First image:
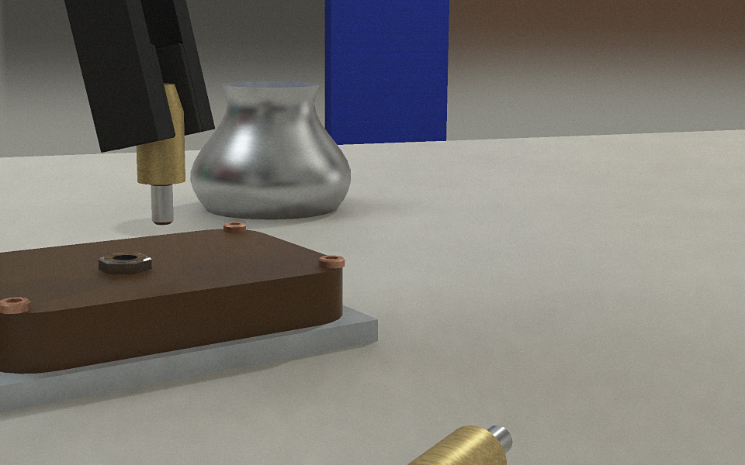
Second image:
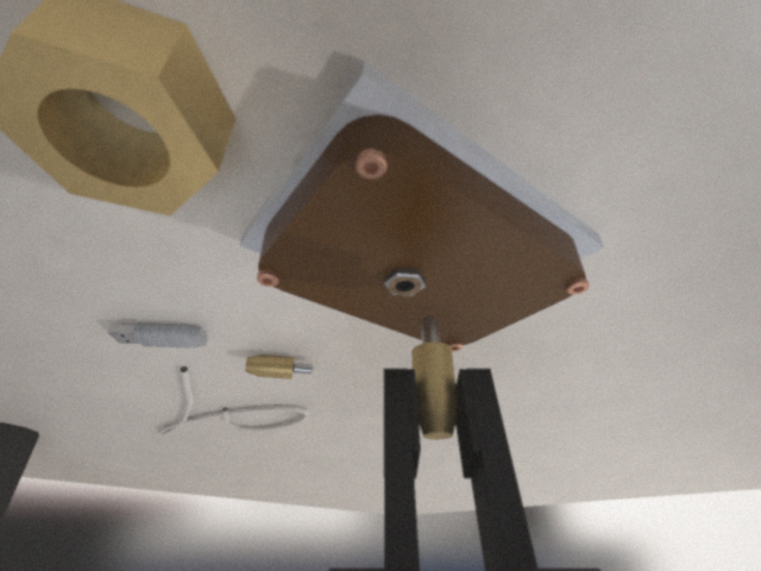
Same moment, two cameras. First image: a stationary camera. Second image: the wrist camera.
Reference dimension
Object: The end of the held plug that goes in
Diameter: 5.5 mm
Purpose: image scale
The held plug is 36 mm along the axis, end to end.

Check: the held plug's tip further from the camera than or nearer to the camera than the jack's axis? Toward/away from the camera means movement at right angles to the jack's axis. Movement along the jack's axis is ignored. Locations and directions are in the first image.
Further
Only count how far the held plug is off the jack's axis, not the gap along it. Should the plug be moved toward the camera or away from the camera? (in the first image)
toward the camera
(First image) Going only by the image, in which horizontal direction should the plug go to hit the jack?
Leftward
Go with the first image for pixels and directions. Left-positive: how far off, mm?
-9.8 mm
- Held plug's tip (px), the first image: (162, 223)
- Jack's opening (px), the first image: (124, 257)
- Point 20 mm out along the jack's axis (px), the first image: (122, 179)
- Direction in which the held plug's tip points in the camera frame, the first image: [-0.01, 0.98, 0.19]
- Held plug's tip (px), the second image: (429, 318)
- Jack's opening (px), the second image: (404, 286)
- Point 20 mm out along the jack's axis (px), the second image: (407, 344)
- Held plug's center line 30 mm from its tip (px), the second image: (436, 415)
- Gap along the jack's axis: 7.9 mm
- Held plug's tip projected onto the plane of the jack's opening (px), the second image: (427, 297)
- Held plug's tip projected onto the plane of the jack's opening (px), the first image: (163, 253)
